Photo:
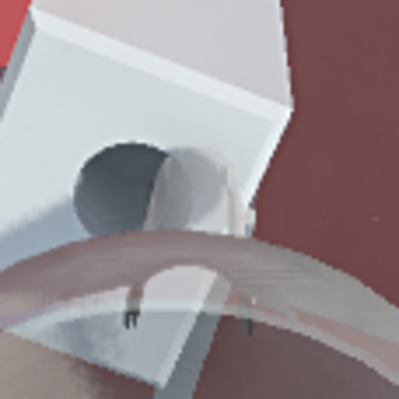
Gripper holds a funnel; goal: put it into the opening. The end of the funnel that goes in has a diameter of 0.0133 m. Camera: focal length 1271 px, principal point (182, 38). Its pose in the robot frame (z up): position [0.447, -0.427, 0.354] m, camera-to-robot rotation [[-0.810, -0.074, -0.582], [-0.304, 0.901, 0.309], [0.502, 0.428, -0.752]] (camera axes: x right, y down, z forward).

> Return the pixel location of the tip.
(197, 185)
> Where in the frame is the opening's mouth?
(133, 198)
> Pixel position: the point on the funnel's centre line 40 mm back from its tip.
(186, 361)
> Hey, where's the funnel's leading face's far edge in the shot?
(192, 223)
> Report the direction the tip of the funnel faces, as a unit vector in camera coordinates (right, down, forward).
[0.04, -0.31, 0.95]
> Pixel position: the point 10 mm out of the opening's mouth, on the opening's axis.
(126, 233)
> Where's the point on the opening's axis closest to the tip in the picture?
(131, 206)
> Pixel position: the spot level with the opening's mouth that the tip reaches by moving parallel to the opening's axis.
(198, 177)
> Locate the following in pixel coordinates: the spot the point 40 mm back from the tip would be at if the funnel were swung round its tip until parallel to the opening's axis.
(186, 361)
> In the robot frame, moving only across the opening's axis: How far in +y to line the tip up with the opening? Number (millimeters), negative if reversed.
6
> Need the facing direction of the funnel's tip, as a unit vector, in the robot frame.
[-0.56, 0.00, -0.83]
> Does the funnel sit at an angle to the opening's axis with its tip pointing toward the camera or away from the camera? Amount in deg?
0°
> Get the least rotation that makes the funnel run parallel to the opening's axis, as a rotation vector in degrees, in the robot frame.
[0, 0, 0]
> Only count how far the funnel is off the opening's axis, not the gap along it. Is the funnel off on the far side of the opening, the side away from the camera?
No
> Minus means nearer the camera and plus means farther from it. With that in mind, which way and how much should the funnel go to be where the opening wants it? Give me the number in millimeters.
+4 mm
